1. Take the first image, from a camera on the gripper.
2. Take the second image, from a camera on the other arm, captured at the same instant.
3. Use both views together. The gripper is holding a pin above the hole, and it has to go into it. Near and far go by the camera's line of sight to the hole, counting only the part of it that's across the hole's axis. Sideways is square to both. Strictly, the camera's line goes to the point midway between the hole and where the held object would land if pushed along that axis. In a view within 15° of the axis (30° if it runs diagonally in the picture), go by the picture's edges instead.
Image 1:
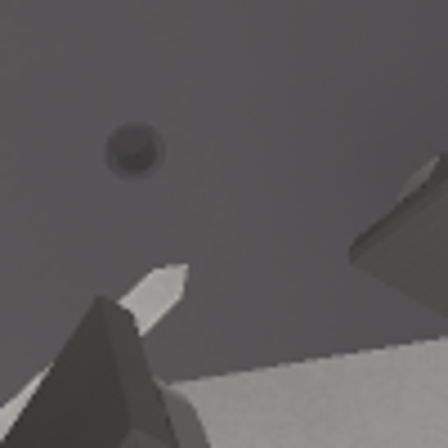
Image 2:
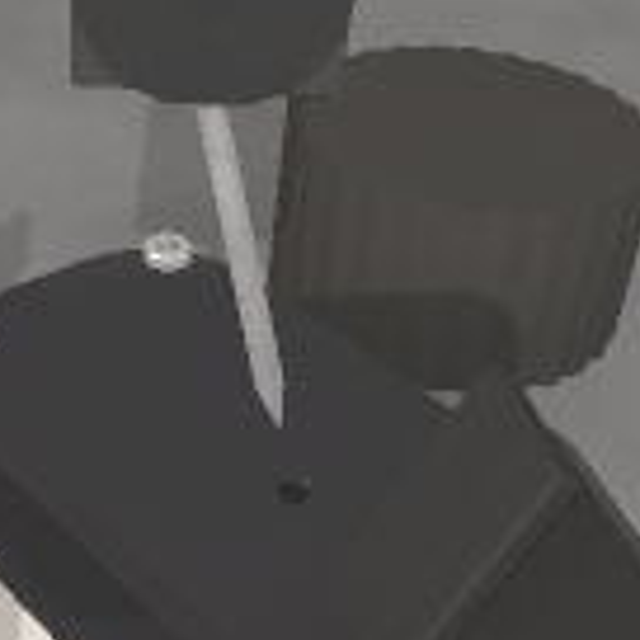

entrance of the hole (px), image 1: (135, 152)
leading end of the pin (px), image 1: (184, 267)
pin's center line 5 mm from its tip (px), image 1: (157, 293)
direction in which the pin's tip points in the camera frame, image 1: [0.45, -0.38, 0.80]
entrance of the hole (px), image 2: (294, 489)
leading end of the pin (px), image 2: (278, 425)
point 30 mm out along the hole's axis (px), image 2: (330, 226)
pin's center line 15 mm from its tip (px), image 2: (244, 265)
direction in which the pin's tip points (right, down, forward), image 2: [0.22, 0.96, 0.18]
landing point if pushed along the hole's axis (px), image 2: (266, 518)
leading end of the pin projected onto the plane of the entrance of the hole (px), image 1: (164, 215)
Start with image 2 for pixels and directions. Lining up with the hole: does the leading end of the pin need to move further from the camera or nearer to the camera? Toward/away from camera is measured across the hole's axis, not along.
further
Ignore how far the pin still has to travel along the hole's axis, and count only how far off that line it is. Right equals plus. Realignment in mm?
2 mm
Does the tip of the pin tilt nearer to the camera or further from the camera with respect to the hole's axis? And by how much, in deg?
20° nearer
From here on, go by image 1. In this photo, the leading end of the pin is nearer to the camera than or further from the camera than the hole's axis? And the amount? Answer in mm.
5 mm further
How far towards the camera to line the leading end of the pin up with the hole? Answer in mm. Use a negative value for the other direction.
+5
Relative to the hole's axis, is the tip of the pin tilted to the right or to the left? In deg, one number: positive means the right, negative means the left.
+26
